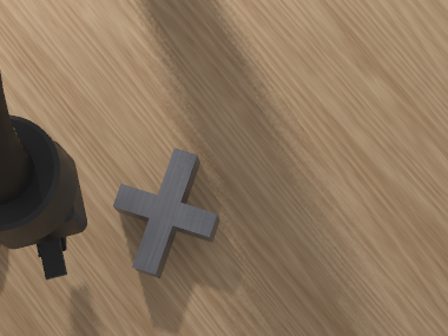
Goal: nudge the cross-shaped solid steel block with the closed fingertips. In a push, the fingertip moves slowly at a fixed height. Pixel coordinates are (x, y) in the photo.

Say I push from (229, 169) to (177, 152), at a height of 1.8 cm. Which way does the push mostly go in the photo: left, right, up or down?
left

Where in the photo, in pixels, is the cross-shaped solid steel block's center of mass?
(167, 213)

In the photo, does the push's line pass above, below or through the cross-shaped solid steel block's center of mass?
Above it

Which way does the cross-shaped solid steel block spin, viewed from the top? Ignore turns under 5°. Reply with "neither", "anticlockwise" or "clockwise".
anticlockwise
